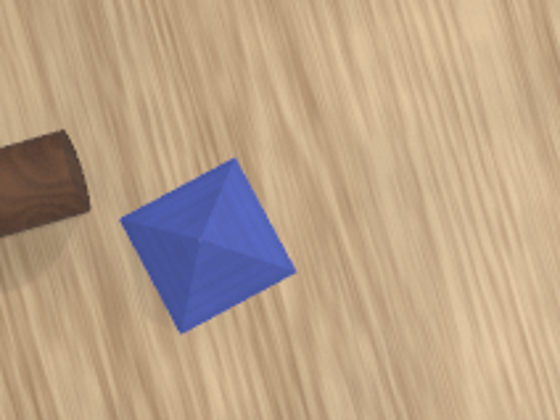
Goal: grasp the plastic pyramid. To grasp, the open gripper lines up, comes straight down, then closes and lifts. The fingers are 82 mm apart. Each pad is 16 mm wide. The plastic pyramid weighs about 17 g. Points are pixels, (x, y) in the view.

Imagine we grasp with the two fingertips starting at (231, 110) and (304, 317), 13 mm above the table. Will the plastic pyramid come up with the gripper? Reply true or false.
false
